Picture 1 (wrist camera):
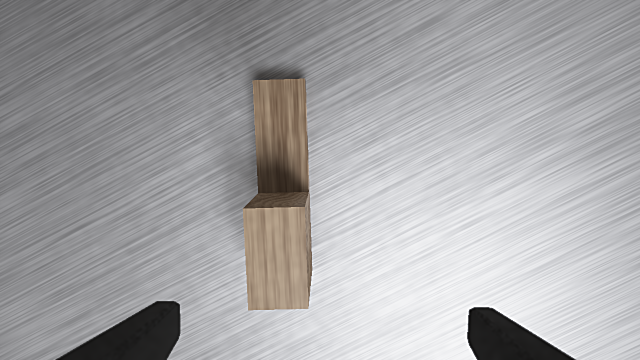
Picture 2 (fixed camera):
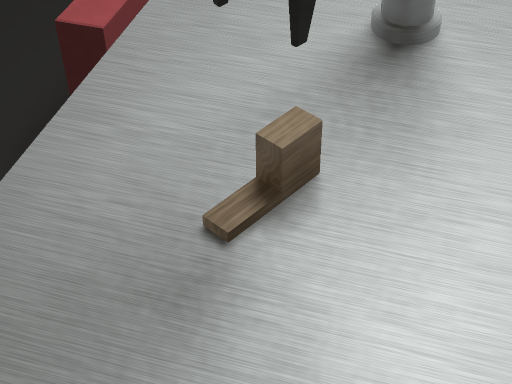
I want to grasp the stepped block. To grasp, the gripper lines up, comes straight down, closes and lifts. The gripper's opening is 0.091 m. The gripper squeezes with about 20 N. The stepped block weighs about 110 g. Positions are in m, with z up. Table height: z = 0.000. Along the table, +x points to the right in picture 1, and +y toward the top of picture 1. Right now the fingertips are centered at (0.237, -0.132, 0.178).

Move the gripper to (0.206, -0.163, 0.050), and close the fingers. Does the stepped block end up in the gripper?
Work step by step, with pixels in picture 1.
Open fingertips: (200, 277) and (349, 279)
Their height above the table: 0.050 m
Way in: clear.
The fingers overlap it by 0.019 m from their tips.
Width at the pads: 0.034 m
Once gripped, the pads press on it head-on.
Weight: about 110 g
Center of mass: (282, 220), 0.031 m horizontally from the middle of where it's gripped
The pads can hold that.
Answer: Yes
